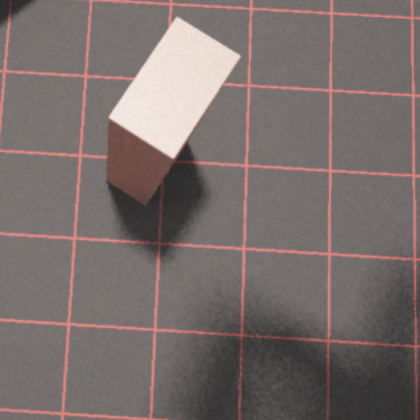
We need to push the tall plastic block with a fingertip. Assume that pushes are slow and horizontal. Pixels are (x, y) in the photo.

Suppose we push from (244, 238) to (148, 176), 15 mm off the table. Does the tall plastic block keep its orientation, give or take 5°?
No
